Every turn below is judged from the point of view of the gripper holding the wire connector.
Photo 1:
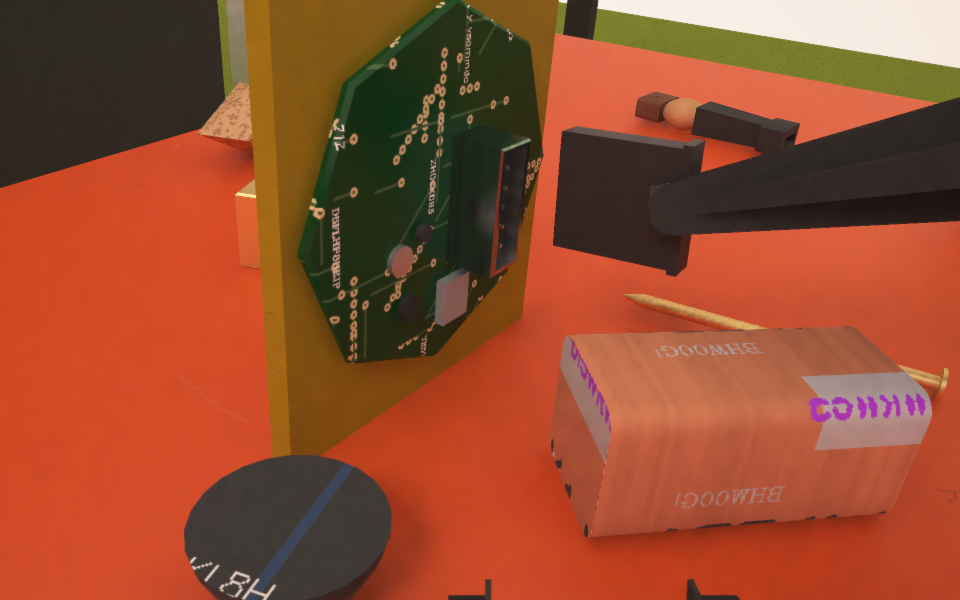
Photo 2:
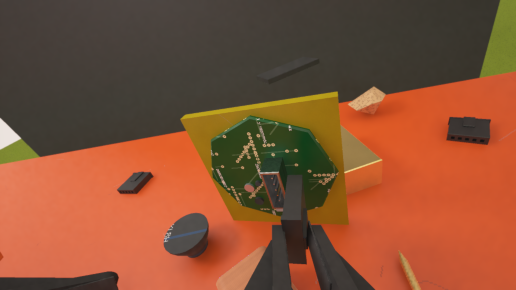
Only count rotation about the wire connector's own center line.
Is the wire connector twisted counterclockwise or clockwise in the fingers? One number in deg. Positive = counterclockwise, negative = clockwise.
10
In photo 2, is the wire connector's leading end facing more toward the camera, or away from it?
away
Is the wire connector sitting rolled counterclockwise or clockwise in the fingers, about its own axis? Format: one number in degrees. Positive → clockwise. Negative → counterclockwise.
-10
